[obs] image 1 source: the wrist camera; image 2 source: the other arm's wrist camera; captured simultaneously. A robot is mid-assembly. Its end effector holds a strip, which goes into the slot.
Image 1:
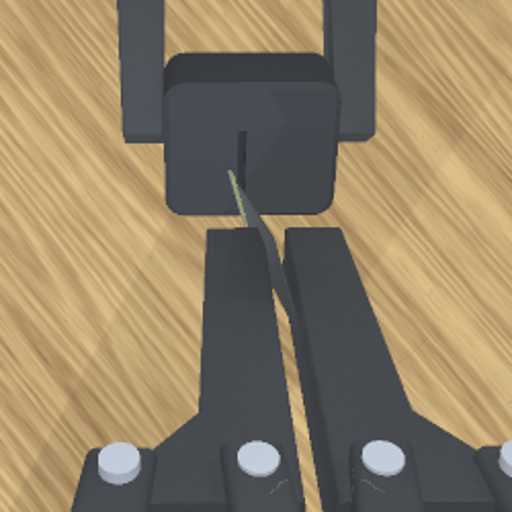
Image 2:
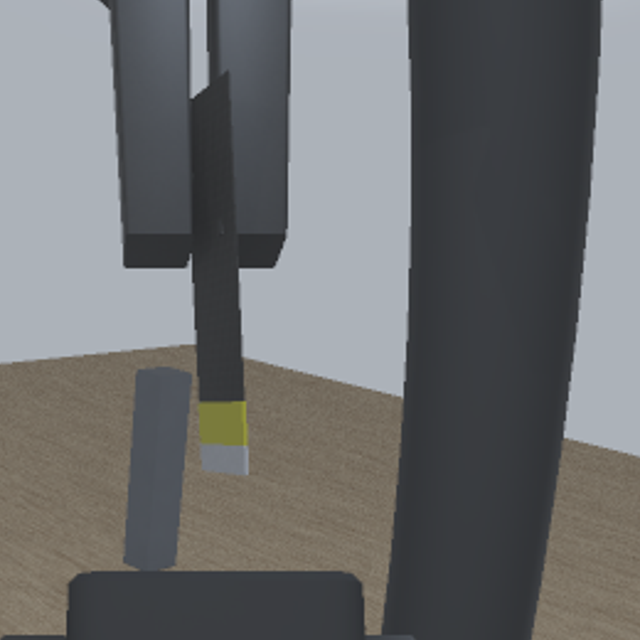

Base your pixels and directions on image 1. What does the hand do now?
Tilt the strip's tail end 6 degrees left and 17 degrees farther from the camera, pivoting on its leading end. Roll it 16 degrees clockwise, as seen from its tail end. Move the strip 1.4 mm right. Then push it straight in.
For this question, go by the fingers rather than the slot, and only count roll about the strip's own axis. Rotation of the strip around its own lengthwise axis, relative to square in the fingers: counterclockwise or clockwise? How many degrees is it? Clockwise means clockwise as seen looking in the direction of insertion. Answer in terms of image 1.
Counterclockwise, 16 degrees
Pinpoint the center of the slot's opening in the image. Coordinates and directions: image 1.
x=241, y=167
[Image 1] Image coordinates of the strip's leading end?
x=240, y=208
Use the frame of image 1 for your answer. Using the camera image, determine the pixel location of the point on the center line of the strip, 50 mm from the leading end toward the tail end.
x=285, y=286
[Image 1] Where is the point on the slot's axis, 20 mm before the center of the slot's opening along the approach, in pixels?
x=248, y=215
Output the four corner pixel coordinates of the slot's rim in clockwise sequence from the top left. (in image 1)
x=239, y=132, x=246, y=132, x=244, y=202, x=237, y=202
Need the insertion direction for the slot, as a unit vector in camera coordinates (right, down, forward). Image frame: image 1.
[0.00, -0.44, 0.90]
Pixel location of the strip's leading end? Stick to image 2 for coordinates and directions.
x=224, y=472
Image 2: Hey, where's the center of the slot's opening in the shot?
x=217, y=590
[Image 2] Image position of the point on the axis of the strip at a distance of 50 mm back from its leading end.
x=206, y=107
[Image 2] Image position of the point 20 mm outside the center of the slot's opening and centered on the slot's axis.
x=214, y=451
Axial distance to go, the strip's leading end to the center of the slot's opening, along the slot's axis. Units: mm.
16.9 mm
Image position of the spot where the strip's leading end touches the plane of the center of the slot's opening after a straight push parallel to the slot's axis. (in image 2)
x=226, y=590
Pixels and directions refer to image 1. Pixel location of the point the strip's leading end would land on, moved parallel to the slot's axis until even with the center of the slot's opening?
x=235, y=168
